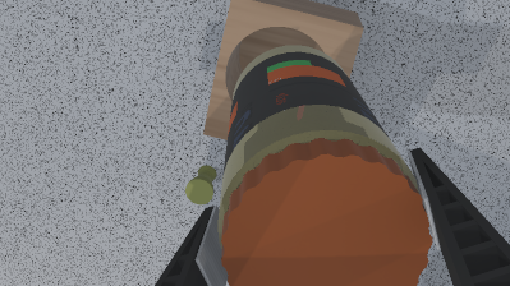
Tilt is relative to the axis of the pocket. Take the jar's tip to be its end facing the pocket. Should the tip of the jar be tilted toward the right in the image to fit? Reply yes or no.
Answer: yes
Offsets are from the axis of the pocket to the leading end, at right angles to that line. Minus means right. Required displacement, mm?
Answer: 10.9 mm
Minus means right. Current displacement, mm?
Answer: -10.9 mm
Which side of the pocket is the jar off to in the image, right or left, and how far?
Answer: Right, 10.9 mm
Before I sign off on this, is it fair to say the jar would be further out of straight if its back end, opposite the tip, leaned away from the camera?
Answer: No
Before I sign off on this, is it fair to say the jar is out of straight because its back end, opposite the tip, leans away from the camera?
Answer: No
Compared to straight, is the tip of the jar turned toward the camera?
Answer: No
